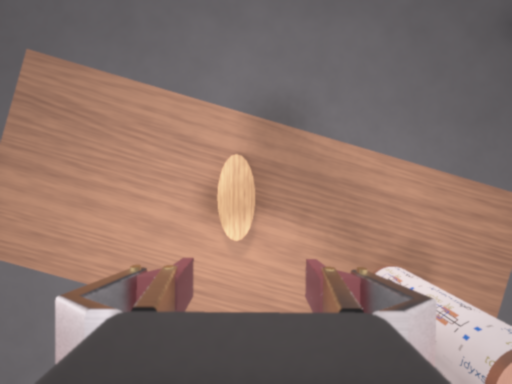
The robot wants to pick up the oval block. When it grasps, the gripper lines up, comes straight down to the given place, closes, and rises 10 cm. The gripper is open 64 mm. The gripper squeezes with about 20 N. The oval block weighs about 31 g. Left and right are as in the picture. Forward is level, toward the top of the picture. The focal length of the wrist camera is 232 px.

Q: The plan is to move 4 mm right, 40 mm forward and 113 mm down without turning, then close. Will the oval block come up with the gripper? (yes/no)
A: no

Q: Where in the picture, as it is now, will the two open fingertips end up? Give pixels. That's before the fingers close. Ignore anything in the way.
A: (223, 198) and (284, 199)

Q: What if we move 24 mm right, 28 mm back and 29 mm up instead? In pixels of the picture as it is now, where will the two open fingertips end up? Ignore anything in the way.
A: (232, 362) and (373, 363)

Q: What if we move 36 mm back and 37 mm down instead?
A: (206, 306) and (293, 306)

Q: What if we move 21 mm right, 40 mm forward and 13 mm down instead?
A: (232, 204) and (333, 206)

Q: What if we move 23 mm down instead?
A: (202, 264) and (297, 265)
